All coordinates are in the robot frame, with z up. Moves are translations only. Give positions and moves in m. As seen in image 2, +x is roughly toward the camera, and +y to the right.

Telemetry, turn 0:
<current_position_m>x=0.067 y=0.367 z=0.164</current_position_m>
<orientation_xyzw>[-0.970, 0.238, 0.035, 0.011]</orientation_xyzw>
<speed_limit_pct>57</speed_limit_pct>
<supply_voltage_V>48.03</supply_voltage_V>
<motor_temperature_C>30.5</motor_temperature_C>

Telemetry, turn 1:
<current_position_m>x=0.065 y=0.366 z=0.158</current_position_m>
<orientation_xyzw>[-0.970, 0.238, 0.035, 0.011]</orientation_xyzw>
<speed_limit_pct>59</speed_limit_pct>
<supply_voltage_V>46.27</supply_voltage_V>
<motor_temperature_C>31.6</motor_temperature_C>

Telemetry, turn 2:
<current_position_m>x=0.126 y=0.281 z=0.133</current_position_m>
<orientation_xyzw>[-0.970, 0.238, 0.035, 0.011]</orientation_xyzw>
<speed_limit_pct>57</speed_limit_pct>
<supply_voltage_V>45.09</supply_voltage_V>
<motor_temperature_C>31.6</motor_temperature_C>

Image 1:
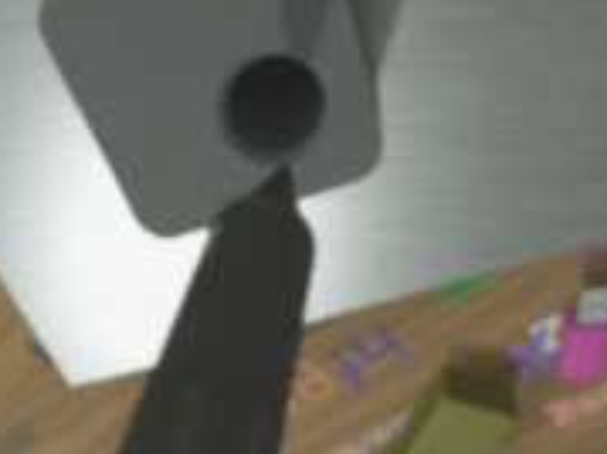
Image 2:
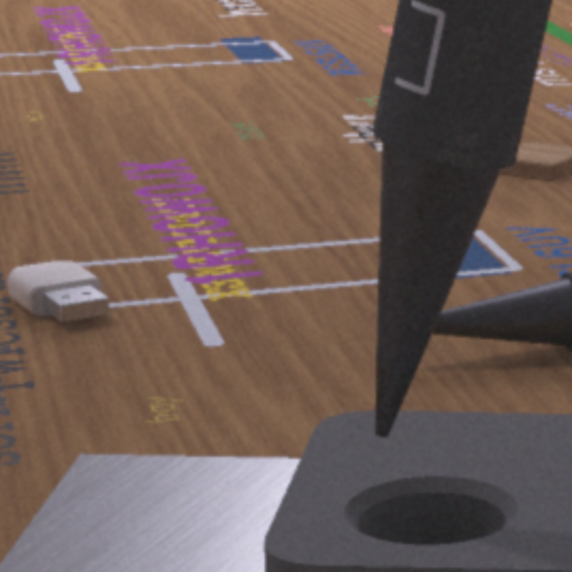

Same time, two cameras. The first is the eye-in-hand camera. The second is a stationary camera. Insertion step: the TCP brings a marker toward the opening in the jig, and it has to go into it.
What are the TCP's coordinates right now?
x=0.126 y=0.281 z=0.133
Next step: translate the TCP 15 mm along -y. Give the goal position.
x=0.126 y=0.266 z=0.133
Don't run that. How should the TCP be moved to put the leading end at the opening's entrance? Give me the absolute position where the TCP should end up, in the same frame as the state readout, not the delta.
x=0.126 y=0.287 z=0.122
